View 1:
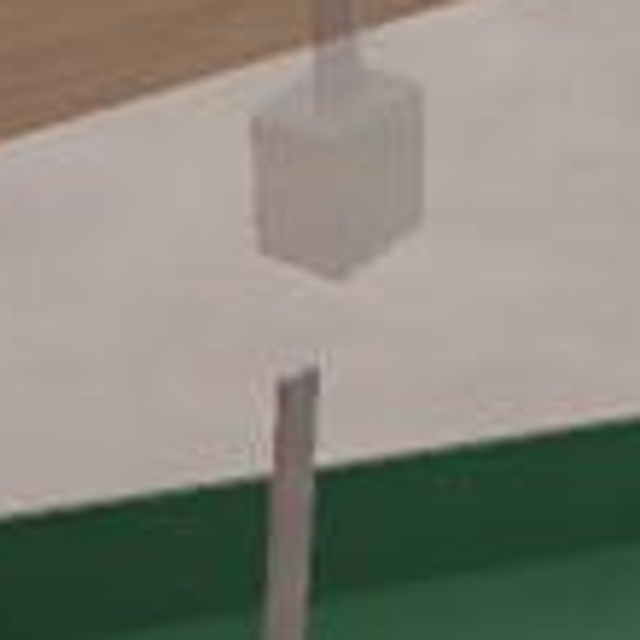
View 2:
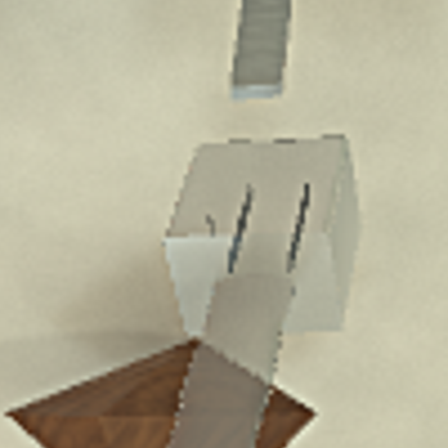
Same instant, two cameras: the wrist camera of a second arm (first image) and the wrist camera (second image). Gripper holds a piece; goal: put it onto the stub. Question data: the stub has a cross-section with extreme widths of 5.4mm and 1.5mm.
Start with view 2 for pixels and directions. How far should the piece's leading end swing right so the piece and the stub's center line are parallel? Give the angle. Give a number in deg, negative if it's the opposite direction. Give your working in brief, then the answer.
Leading end at (280, 187)
30 mm back along its center line: (228, 385)
If it were straight, that would be at (263, 382)
The difference has a component of 34.8 px left
At about 11.82 px/mm, that's 34.8 / 11.82 = 2.9 mm
Its tail end leans asin(2.9 / 30) = 6° that way, so its leading end points right
Final answer: -6
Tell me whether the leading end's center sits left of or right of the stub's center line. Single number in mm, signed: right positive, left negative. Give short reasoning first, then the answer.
Leading end at (280, 187), stub at (256, 92)
Gap along the axis ≈ 15.1 mm
Pushed straight on, it lands at (287, 109)
Its miss has a component of 32.6 px right
Scale that way ≈ 9.56 px/mm
Offset = 32.6 / 9.56 = 3.4 mm
Final answer: +3.4
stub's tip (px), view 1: (298, 371)
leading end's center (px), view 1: (340, 238)
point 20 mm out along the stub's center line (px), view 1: (306, 196)
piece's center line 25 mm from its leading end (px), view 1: (336, 15)
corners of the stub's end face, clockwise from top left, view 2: (229, 87), (281, 83), (282, 96), (231, 100)
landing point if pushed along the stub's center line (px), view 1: (333, 369)
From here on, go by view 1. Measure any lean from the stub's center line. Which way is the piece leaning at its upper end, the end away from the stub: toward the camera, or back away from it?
Toward the camera
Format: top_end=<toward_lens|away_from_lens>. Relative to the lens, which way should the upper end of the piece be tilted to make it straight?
top_end=away_from_lens
